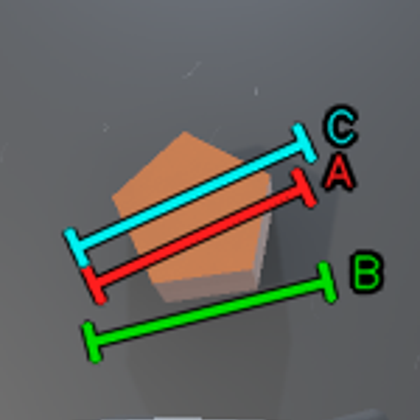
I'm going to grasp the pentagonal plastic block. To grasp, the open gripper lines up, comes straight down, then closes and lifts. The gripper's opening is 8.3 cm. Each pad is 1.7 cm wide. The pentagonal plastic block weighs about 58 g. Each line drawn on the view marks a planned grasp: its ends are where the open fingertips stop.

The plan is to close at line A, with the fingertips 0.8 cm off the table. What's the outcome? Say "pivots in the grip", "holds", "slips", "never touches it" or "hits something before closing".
holds
